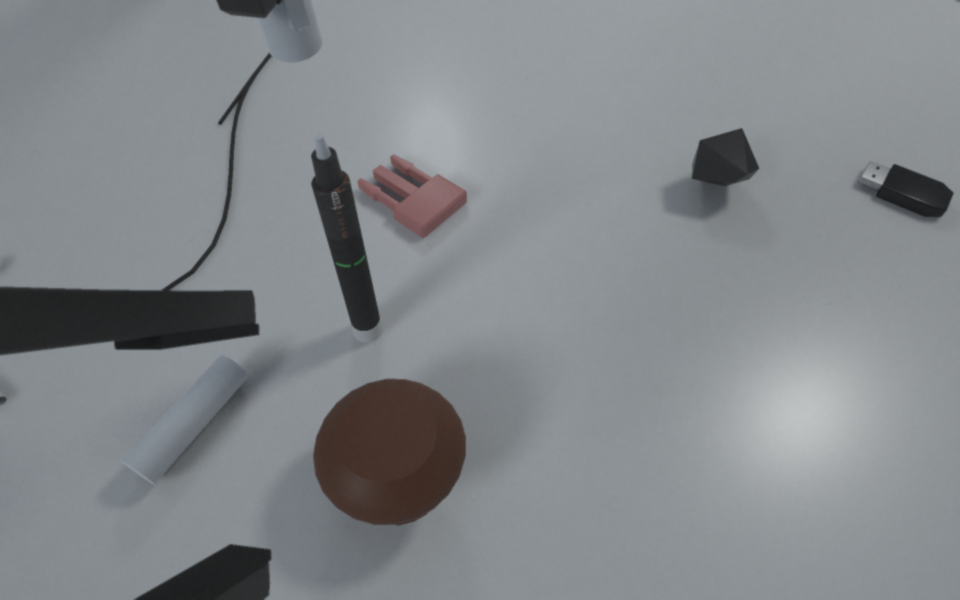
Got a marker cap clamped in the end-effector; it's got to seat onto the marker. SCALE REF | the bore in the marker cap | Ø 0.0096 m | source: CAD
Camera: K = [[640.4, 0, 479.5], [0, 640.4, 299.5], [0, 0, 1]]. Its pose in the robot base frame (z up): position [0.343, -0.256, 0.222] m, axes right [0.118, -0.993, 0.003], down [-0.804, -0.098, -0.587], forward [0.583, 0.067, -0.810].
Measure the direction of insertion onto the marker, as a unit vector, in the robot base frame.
[0.00, 0.00, -1.00]
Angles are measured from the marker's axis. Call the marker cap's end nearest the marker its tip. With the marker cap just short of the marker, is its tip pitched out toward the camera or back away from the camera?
Back away from the camera
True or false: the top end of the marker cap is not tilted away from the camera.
True
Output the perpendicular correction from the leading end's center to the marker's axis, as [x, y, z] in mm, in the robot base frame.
[0.0, 0.0, 0.0]
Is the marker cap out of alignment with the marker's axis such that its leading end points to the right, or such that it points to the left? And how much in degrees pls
Right, 3.2°
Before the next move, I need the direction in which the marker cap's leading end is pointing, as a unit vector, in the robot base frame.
[0.10, -0.02, -0.99]
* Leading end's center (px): (296, 45)
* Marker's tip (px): (319, 136)
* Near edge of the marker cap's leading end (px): (300, 62)
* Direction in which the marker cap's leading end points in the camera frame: [0.02, 0.50, 0.86]
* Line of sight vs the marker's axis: 51.5°
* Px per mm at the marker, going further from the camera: 2.3
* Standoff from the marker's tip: 28.6 mm
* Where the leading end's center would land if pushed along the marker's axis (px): (319, 136)
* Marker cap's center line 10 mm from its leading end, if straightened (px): (286, 6)
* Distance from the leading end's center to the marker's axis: 0.0 mm
